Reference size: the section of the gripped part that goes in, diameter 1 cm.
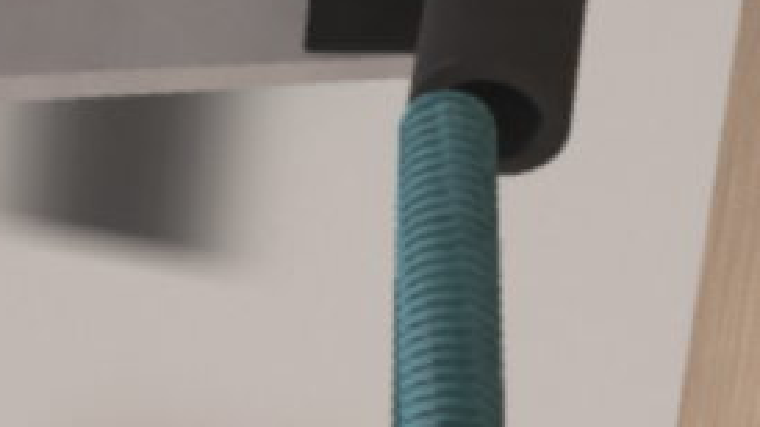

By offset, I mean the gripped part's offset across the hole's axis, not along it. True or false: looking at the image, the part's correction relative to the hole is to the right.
True
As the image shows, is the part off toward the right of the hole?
No
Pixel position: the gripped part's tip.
[447, 128]
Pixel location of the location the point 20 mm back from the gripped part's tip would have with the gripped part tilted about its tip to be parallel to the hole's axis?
[419, 294]
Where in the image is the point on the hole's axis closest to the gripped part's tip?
[484, 145]
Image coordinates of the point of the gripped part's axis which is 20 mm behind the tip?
[447, 278]
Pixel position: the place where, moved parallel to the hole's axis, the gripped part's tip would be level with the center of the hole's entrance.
[451, 105]
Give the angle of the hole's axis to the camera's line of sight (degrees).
47
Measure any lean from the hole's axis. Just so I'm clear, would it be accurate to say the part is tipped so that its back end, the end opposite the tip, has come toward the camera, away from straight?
Yes
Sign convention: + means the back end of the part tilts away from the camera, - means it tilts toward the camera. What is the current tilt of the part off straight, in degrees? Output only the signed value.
-8
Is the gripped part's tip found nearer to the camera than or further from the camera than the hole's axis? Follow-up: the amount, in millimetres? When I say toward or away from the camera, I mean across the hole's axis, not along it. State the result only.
1 mm nearer
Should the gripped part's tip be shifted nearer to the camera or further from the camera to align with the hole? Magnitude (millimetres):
1 mm further
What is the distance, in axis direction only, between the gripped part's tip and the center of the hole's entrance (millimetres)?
3
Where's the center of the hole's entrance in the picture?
[488, 121]
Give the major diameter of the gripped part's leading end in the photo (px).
97
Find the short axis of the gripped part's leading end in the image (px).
77
